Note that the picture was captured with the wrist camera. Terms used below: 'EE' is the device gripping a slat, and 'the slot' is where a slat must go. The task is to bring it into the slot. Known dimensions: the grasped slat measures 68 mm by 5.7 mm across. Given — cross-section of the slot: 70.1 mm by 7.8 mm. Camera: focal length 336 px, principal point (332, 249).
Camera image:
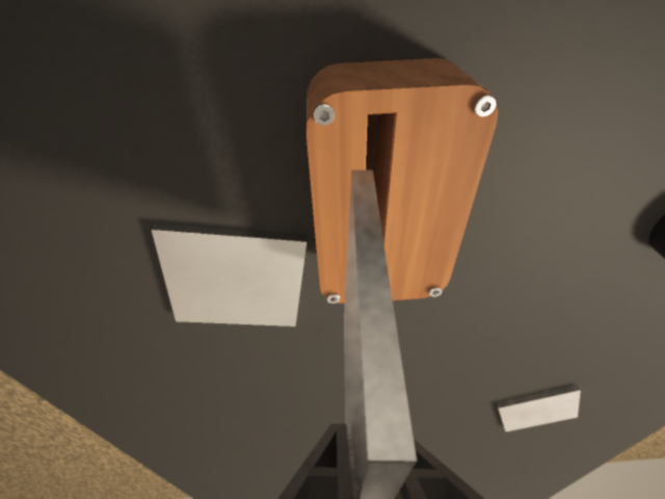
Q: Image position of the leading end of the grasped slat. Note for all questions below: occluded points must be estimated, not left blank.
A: (355, 261)
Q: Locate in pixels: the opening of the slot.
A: (375, 214)
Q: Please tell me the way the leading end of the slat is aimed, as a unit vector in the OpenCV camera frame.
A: [0.01, -0.68, 0.73]
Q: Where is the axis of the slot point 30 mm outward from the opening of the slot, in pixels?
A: (390, 276)
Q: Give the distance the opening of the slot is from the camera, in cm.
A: 12.1 cm
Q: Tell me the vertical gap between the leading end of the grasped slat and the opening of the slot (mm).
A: 16 mm
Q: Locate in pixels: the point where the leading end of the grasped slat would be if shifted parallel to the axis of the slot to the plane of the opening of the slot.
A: (350, 230)
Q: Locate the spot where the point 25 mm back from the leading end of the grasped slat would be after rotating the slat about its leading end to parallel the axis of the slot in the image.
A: (364, 323)
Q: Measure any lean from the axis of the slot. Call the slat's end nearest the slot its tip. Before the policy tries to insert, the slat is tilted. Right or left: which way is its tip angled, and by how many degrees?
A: Right, 4 degrees
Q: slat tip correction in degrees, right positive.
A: -4
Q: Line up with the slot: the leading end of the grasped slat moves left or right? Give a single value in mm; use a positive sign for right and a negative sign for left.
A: 10
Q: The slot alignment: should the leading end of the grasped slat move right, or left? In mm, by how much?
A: right, 10 mm
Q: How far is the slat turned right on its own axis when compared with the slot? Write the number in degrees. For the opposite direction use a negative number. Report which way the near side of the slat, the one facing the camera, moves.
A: 2
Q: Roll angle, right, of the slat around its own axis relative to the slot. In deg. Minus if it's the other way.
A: 2
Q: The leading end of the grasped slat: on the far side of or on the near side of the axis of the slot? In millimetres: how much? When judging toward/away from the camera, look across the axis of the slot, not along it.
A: far side, 5 mm
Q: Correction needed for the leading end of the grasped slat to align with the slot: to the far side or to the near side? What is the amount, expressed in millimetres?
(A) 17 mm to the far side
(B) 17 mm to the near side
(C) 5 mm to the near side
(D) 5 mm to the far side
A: C
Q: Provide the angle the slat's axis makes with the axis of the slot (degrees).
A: 4°
